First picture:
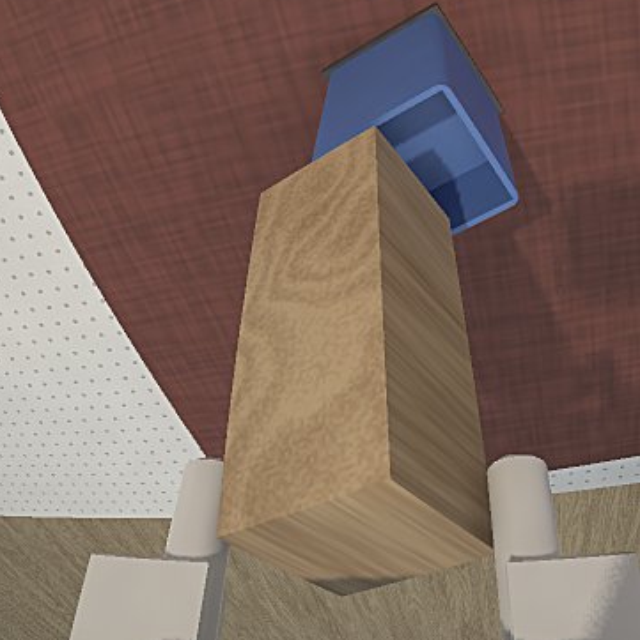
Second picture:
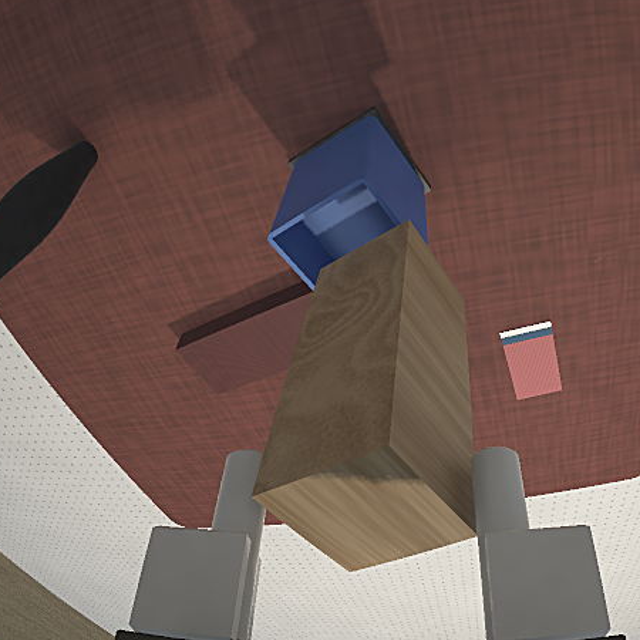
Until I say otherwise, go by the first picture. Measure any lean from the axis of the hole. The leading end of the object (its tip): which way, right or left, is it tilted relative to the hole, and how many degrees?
Left, 3°
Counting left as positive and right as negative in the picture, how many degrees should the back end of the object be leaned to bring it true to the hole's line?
3°
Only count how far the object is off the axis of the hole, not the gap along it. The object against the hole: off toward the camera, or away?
toward the camera
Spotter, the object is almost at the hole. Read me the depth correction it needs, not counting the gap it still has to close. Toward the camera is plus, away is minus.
-2 mm
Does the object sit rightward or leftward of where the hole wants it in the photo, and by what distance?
Leftward, 16 mm
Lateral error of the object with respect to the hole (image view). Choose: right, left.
Left
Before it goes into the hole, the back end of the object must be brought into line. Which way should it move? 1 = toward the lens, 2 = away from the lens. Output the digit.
1
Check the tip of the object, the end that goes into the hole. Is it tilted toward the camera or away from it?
Toward the camera
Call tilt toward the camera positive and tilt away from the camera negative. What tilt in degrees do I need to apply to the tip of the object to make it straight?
-5°
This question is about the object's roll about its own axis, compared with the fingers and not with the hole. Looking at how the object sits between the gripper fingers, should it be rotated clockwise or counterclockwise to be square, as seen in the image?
Clockwise
